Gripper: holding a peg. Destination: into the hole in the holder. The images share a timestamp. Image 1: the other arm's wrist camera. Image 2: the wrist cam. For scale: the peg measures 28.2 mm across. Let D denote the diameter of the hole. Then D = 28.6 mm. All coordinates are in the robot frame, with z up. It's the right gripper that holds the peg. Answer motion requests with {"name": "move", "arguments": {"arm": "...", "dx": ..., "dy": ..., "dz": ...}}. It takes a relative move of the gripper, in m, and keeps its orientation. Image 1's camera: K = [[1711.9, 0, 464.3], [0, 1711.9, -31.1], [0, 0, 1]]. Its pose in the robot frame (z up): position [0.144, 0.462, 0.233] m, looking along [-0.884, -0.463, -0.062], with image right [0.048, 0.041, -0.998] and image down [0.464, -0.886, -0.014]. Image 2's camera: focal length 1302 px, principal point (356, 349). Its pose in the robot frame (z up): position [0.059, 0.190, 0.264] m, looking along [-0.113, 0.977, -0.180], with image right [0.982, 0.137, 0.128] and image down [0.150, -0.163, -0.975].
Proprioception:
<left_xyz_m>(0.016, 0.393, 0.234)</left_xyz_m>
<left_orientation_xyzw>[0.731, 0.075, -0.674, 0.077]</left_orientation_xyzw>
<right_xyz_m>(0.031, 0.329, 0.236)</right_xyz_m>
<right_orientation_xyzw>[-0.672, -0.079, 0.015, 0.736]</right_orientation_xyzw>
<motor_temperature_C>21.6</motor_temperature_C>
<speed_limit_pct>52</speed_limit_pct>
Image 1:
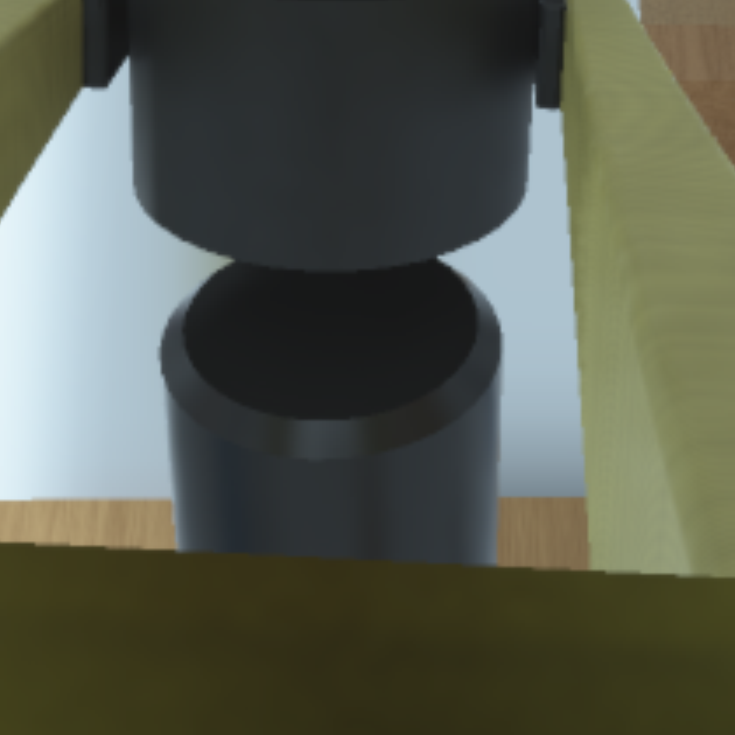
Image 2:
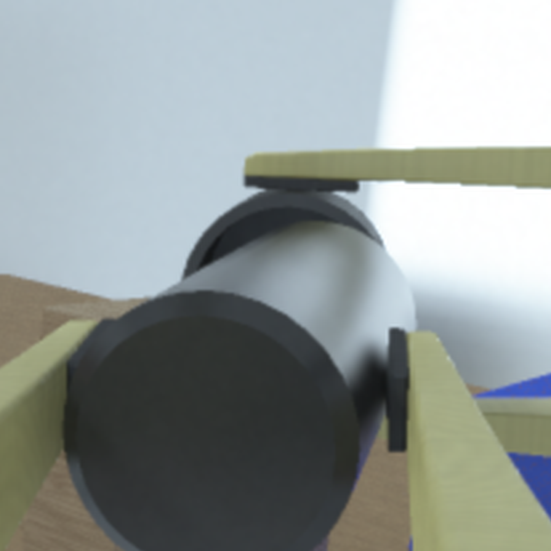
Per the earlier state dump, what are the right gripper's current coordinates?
(0.031, 0.329, 0.236)
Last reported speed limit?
52%
